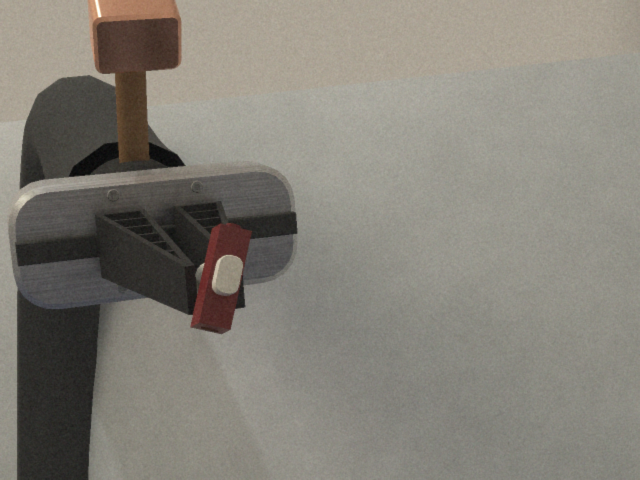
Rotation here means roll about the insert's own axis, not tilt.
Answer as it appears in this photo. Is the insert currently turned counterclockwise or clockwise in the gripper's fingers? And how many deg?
Clockwise, 20 degrees
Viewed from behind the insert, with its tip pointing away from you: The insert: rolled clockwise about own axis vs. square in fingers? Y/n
No
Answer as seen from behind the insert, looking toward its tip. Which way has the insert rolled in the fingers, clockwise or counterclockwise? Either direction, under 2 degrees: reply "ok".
Counterclockwise
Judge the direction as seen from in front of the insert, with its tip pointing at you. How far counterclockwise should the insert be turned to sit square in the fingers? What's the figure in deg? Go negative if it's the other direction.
20
